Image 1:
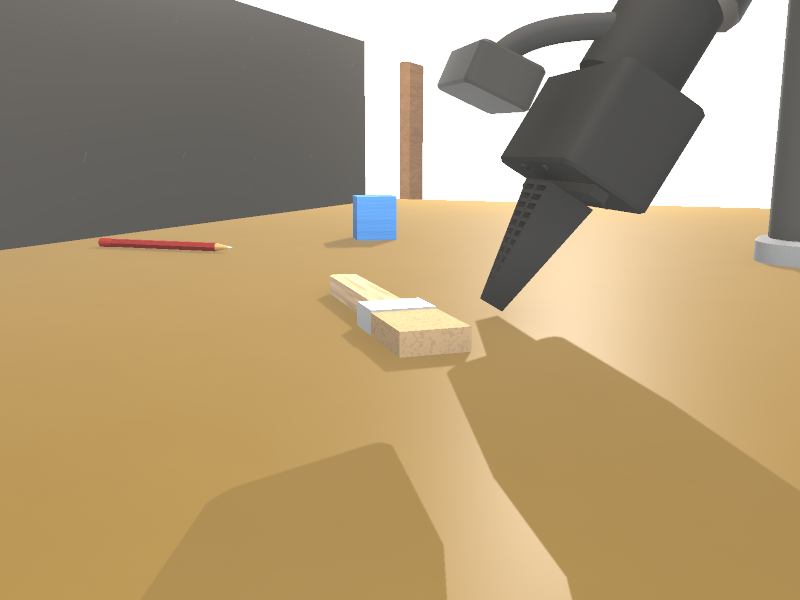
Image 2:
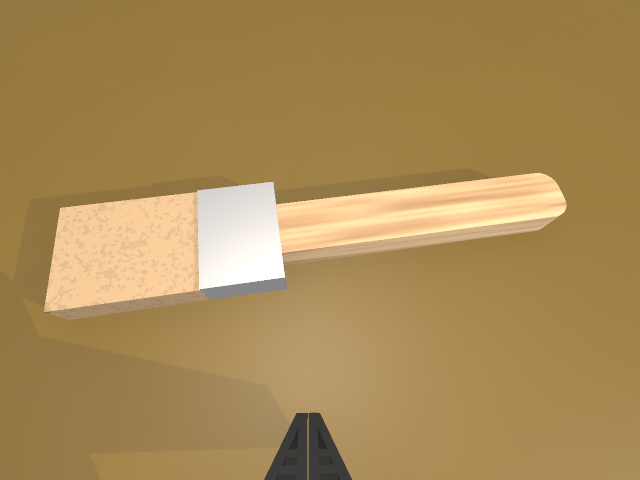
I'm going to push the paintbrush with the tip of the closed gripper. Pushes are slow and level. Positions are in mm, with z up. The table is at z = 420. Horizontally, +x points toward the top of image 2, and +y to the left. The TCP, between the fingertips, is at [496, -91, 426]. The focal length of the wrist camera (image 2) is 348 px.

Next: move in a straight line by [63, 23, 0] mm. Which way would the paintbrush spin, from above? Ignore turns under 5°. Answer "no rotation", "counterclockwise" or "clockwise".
clockwise
